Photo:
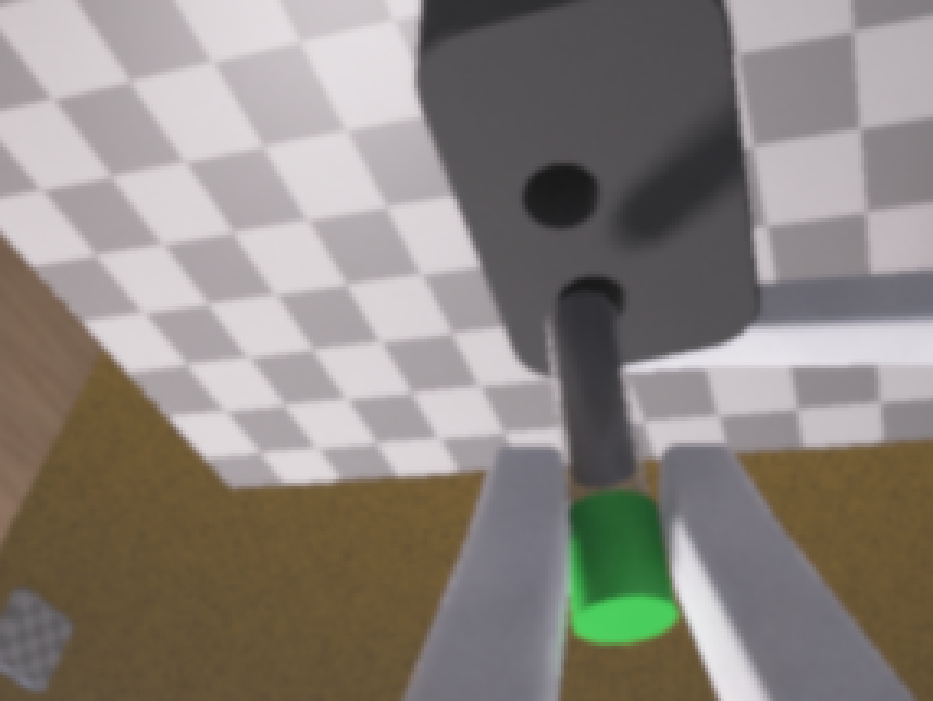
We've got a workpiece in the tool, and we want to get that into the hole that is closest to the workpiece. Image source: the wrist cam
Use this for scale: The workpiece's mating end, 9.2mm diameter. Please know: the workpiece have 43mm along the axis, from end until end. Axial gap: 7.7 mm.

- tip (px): (581, 314)
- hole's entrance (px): (591, 303)
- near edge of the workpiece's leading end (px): (578, 292)
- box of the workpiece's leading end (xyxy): [549, 292, 612, 336]
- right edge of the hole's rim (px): (627, 299)
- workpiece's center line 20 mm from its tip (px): (599, 441)
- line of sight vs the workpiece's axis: 48 deg
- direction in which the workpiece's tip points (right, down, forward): [-0.09, -0.84, 0.54]
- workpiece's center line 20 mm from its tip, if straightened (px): (592, 429)
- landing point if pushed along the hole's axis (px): (577, 276)
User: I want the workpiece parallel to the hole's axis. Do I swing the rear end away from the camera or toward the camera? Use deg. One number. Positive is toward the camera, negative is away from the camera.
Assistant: 6
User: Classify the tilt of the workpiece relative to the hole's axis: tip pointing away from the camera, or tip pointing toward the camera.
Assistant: toward
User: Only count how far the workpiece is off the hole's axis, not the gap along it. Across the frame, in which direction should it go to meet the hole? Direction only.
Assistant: right
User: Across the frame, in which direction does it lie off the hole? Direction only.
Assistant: left
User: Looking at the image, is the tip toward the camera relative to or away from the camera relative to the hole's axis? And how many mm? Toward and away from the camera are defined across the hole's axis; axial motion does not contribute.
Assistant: toward, 5 mm
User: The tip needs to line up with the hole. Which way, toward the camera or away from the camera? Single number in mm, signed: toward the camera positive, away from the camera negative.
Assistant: -5
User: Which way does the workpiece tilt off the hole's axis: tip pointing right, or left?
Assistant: left
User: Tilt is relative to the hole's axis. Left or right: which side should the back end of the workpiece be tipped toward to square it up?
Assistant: Left
